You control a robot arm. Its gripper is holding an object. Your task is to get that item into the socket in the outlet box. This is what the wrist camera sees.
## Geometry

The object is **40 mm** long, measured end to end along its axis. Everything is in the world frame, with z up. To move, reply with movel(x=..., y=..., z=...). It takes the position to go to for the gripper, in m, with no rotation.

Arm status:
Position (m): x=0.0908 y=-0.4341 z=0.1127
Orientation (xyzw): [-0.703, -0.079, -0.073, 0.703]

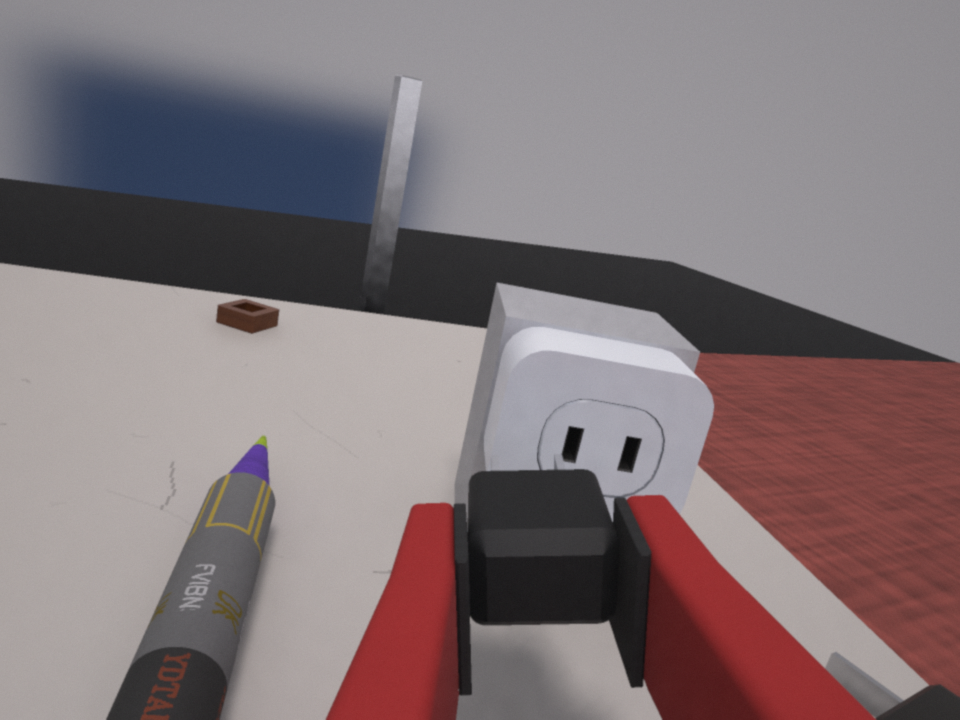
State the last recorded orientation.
[-0.703, -0.079, -0.073, 0.703]

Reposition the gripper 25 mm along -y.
movel(x=0.0908, y=-0.4591, z=0.1127)
